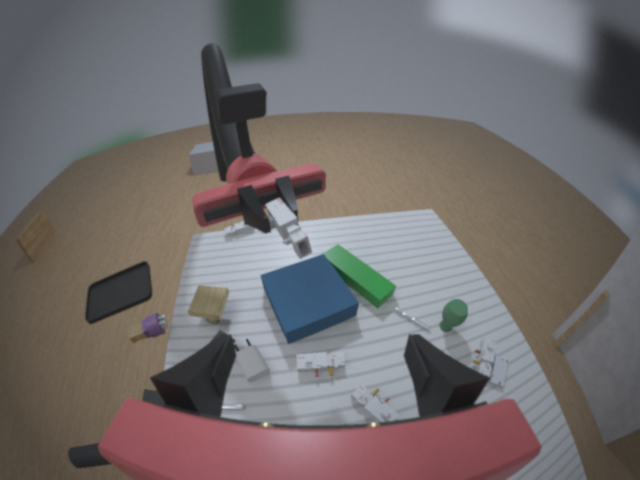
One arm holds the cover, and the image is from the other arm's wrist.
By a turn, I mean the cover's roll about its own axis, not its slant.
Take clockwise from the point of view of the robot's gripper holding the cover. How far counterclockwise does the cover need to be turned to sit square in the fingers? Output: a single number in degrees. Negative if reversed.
10
